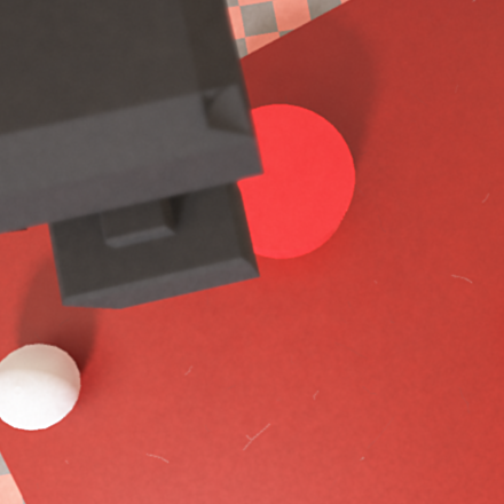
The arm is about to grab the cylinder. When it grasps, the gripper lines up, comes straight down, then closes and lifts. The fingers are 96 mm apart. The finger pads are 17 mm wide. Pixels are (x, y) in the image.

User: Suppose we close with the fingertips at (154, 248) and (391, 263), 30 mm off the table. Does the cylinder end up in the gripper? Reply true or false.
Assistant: false
